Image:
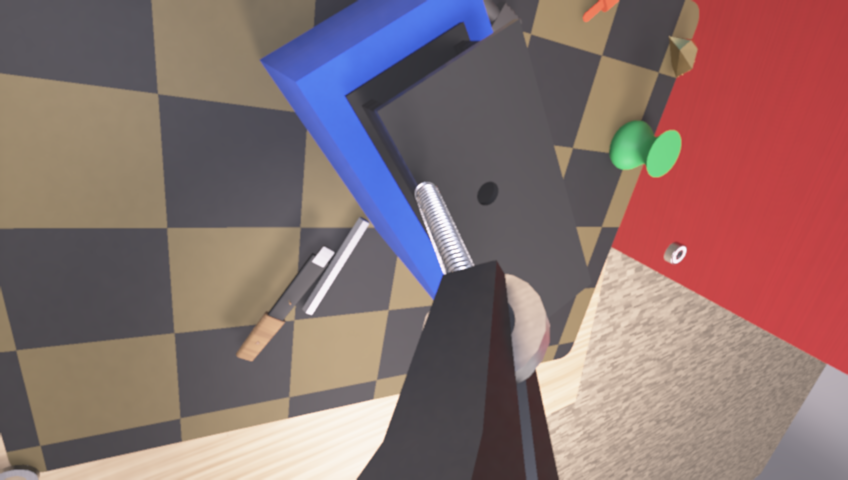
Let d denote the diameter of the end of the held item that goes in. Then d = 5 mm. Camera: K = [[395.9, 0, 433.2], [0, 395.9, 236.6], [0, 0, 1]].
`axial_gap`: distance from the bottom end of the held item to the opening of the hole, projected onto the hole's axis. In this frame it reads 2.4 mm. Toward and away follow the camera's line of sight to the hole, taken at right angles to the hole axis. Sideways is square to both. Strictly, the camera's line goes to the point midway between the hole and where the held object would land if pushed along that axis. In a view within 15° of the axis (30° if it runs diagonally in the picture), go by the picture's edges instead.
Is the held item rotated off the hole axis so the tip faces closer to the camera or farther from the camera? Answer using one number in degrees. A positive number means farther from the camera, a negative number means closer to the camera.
4

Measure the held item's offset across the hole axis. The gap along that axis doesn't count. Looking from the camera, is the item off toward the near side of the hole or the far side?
Near side

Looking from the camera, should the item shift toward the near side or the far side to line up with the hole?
Far side

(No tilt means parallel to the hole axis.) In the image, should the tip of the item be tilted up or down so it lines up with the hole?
down
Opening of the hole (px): (487, 193)
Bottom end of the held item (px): (426, 191)
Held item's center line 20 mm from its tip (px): (451, 251)
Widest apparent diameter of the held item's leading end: 23 px
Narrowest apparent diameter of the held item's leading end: 20 px
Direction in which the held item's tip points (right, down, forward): [-0.23, -0.59, 0.77]
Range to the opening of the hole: 9.4 cm
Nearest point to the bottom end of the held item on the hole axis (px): (493, 197)
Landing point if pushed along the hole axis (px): (421, 188)
